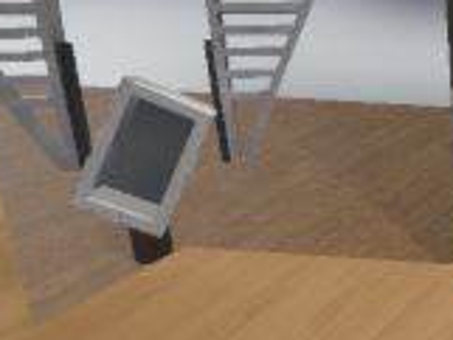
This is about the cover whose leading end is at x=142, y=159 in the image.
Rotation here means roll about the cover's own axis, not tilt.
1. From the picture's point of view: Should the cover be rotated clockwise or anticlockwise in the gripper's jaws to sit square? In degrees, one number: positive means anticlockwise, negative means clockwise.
28.3
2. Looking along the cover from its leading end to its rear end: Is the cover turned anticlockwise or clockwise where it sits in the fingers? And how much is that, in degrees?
Clockwise, 28.3°
